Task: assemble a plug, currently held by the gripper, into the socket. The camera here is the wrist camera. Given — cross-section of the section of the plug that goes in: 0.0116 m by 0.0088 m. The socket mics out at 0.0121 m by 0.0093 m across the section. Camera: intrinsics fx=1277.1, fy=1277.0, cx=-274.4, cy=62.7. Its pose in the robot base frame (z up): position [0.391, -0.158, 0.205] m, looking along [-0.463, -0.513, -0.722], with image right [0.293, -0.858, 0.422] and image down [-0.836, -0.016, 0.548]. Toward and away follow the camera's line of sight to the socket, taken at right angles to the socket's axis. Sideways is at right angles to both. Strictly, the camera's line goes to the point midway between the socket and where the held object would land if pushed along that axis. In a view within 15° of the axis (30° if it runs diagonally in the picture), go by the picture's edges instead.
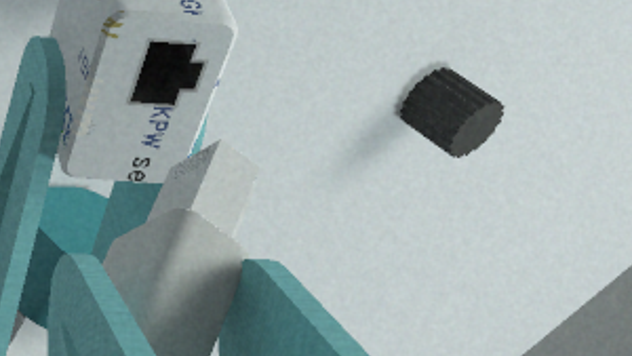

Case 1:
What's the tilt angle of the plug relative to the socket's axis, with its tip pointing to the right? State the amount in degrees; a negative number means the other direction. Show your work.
Tip at (214, 166)
20 mm back along its center line: (167, 275)
If it were straight, that would be at (255, 271)
The difference has a component of 84.9 px to the left
At about 7.93 px/mm, that's 84.9 / 7.93 = 10.7 mm
Its back end leans asin(10.7 / 20) = 32° that way, so its tip points to the right
Answer: 32
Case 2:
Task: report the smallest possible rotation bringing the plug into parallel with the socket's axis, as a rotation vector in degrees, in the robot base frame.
[24, 21, -6]
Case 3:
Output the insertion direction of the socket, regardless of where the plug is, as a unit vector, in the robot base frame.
[0.16, -0.42, -0.89]
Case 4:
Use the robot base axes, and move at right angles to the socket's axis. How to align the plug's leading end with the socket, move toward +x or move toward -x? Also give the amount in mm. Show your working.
Move to the right ≈ -2.1 mm, along [0.69, -0.60, 0.41]
Move further from the camera ≈ -1.0 mm, along [-0.71, -0.68, 0.19]
x: -2.1 × 0.69 + -1.0 × -0.71 = -0.7 mm
Answer: -x, 0.7 mm
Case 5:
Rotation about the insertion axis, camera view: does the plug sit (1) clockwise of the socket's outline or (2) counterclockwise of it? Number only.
1
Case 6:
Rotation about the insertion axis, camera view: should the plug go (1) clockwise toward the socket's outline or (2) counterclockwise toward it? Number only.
2
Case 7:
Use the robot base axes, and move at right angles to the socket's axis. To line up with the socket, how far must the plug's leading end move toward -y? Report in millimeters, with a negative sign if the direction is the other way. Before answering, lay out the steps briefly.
Move to the right ≈ -2.1 mm, along [0.69, -0.60, 0.41]
Move further from the camera ≈ -1.0 mm, along [-0.71, -0.68, 0.19]
y: -2.1 × -0.6 + -1.0 × -0.68 = 1.9 mm
Answer: -1.9
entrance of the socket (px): (162, 73)
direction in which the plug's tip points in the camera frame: [0.51, -0.69, 0.51]
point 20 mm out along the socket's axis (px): (195, 161)
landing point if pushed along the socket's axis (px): (178, 73)
